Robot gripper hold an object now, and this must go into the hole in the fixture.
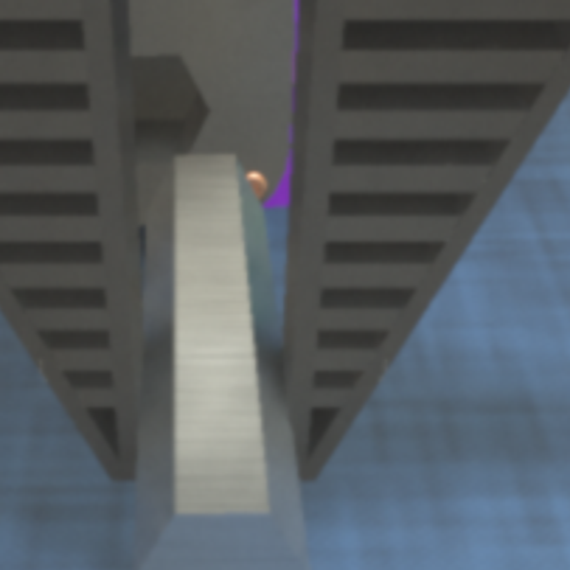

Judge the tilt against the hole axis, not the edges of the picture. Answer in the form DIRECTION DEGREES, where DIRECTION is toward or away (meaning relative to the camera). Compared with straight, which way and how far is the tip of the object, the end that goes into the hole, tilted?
away 2
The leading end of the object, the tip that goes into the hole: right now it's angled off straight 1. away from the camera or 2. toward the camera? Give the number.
1
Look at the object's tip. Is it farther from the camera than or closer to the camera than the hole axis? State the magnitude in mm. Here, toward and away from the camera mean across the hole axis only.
0.1 mm farther
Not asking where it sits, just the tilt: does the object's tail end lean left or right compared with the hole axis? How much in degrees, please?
1 degree right
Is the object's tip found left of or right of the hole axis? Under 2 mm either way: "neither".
right
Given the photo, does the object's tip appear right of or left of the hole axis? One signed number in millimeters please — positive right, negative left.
7.3
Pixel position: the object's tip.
[205, 210]
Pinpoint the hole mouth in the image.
[154, 111]
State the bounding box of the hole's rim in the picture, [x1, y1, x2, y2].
[101, 55, 206, 164]
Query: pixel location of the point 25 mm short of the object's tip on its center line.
[209, 299]
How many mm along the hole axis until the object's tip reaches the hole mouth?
31.0 mm
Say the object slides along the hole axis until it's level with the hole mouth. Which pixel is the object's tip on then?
[204, 115]
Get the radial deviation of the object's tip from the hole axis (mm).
7.3
